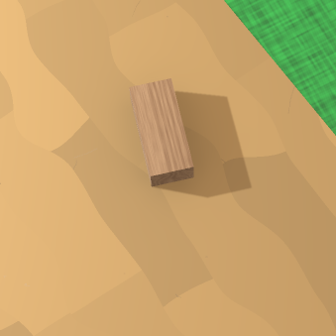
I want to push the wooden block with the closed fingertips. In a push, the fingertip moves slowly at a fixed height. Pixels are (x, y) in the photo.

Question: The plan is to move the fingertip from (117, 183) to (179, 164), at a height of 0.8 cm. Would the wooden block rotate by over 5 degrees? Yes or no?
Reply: Yes
